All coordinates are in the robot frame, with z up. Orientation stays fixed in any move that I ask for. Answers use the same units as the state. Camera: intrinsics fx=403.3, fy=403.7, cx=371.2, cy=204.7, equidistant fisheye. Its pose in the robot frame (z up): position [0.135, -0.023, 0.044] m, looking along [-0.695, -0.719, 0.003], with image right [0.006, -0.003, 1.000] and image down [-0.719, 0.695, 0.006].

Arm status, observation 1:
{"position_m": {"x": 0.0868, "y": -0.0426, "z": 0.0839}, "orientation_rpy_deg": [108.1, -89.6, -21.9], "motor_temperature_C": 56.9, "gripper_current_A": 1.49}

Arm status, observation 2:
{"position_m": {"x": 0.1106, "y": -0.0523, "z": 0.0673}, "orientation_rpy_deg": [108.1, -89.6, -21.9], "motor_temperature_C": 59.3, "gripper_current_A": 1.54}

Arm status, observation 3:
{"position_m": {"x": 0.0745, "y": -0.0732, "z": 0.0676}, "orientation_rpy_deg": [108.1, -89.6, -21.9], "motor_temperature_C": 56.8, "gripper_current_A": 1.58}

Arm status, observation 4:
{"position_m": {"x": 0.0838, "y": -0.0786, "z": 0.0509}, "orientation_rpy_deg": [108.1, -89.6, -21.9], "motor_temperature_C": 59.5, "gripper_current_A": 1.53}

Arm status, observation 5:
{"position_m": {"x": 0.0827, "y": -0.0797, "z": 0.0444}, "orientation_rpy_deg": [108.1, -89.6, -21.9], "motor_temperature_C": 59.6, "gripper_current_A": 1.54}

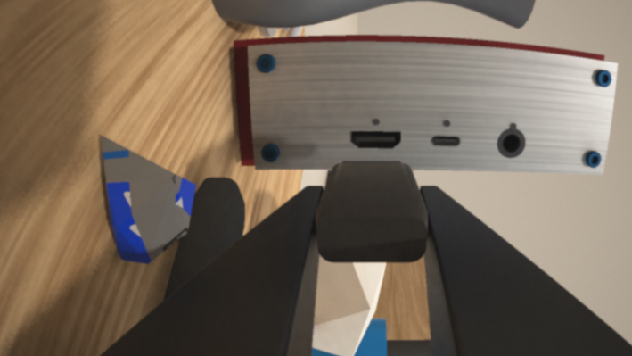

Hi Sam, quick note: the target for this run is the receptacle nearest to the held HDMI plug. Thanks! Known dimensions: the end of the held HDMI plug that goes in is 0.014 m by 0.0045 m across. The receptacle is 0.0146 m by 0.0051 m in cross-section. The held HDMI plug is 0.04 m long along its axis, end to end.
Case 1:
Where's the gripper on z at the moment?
0.0444
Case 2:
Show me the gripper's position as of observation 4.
{"x": 0.0838, "y": -0.0786, "z": 0.0509}
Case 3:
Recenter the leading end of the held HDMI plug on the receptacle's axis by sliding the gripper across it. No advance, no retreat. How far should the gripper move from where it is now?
{"x": 0.0025, "y": -0.0010, "z": 0.0013}
